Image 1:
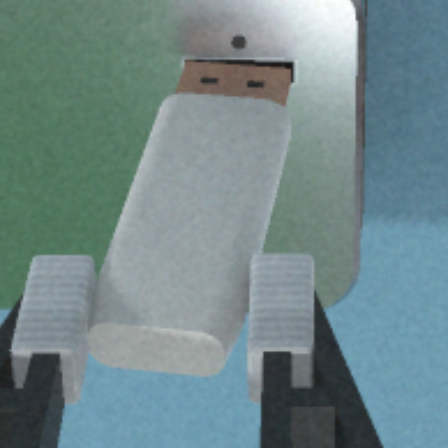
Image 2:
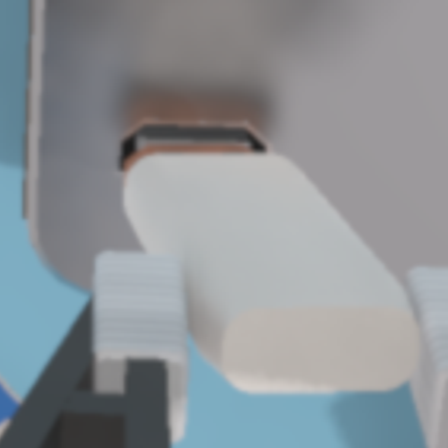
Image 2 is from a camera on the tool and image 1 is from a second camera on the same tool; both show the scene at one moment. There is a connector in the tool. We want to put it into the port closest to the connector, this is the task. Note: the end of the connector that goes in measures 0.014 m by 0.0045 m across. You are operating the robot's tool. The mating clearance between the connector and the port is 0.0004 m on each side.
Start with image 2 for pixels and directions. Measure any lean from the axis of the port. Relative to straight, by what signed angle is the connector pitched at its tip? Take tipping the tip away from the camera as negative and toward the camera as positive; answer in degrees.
-3.5°
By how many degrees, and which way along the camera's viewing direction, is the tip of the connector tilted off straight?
3.5° away from the camera
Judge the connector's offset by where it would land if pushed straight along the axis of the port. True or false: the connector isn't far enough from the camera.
False
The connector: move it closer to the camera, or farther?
Closer
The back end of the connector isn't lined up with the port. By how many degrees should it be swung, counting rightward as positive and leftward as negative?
-7.6°
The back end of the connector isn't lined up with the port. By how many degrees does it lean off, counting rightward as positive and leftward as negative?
+7.6°
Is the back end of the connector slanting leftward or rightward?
It slants rightward.
